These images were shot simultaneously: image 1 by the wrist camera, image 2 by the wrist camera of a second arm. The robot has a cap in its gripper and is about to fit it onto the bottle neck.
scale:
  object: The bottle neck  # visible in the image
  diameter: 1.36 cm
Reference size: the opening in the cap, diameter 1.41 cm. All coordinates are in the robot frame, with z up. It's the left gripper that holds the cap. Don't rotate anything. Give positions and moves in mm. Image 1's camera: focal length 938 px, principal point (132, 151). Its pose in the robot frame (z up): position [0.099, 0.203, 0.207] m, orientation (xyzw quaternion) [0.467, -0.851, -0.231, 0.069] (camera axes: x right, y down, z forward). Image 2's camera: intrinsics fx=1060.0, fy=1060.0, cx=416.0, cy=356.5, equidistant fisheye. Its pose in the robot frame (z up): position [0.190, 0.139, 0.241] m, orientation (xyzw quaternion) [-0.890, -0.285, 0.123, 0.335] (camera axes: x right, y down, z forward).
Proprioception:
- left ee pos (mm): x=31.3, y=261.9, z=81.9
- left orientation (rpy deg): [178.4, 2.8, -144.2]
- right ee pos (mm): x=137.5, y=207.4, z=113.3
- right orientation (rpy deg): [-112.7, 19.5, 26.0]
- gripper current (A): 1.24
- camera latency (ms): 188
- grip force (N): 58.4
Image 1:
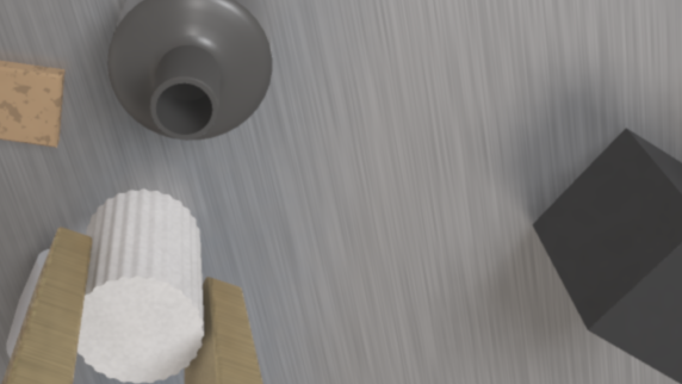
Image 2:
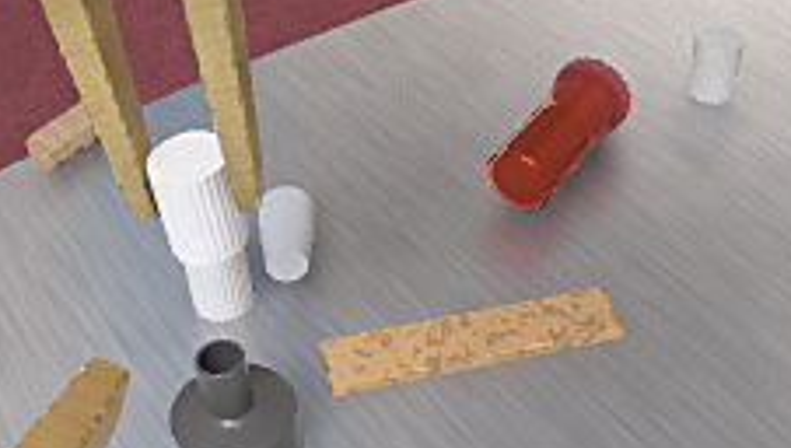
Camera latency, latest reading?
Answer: 188 ms
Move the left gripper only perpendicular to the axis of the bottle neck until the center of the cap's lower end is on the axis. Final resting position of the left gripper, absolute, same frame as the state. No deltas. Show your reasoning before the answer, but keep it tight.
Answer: Now at x=31.3, y=261.9, z=81.9
Move by x=5.9, y=-10.3, z=0.0
x: 31.3 + 5.9 = 37.2
y: 261.9 - 10.3 = 251.6
z: 81.9 + 0.0 = 81.9
Answer: x=37.2, y=251.6, z=81.9
